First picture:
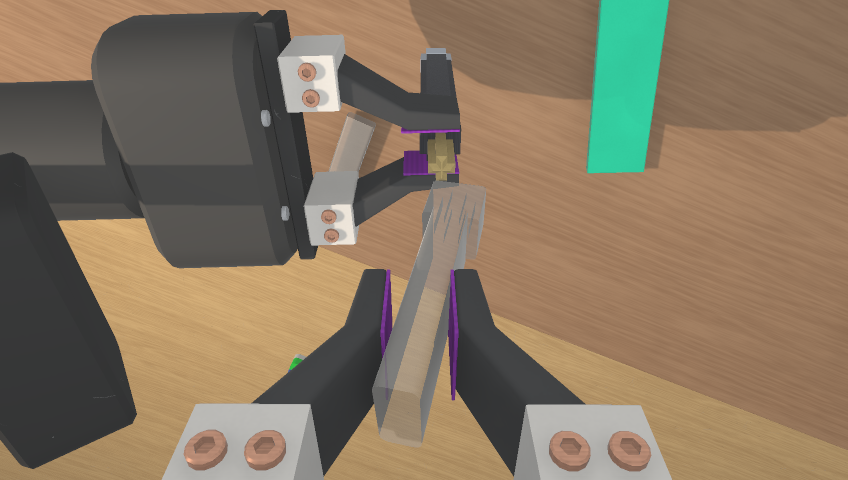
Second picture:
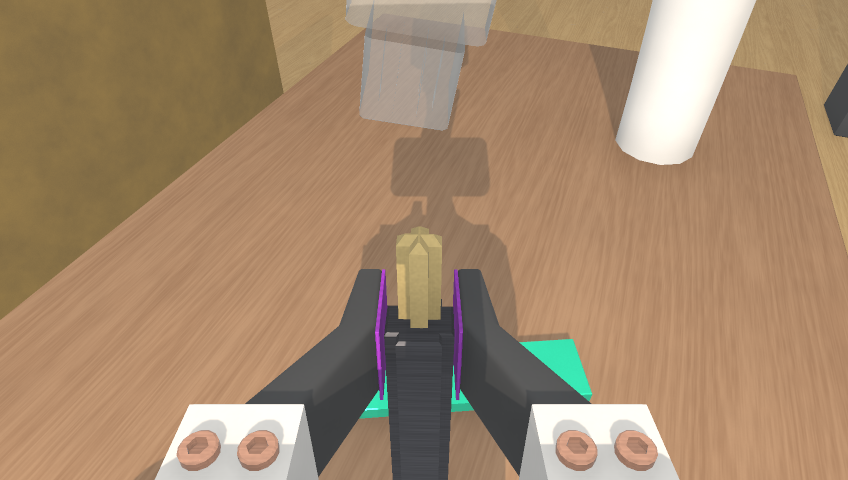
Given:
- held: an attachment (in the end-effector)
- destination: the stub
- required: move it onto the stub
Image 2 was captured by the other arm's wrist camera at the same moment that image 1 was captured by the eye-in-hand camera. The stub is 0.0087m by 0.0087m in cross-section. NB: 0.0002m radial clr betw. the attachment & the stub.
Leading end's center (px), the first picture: (459, 203)
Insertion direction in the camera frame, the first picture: [0.00, -0.56, 0.83]
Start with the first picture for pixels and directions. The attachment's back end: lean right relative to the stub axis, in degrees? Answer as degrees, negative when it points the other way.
-14
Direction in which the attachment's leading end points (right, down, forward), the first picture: [0.22, -0.67, 0.71]
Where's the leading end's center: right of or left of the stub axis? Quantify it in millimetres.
Right, 4 mm
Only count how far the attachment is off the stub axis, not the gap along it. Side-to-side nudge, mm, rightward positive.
-4 mm
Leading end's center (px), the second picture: (406, 100)
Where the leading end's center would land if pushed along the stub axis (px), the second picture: (408, 222)
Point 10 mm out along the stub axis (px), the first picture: (442, 185)
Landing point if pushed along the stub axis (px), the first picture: (454, 164)
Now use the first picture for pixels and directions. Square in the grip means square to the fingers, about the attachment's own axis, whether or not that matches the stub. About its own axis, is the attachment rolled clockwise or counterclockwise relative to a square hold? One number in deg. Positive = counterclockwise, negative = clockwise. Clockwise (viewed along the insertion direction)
+1
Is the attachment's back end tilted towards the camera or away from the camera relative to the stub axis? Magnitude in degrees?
Away, 8 degrees
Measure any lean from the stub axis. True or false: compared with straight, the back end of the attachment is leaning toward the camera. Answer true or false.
false
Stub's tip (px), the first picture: (441, 170)
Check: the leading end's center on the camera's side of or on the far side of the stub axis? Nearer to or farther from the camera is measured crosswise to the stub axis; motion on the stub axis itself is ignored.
Camera's side
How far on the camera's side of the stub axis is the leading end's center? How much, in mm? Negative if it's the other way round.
+2
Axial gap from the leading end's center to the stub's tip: 24 mm
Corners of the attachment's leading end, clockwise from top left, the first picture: (433, 179), (486, 186), (483, 226), (433, 219)
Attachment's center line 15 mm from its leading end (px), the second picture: (418, 13)
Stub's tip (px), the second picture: (419, 234)
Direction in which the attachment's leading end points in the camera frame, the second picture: [-0.15, 0.67, 0.73]
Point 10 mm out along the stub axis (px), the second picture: (418, 187)
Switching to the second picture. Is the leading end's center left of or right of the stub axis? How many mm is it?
Left, 2 mm
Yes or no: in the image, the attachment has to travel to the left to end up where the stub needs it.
No
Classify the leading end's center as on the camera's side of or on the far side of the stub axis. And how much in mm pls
Far side, 4 mm
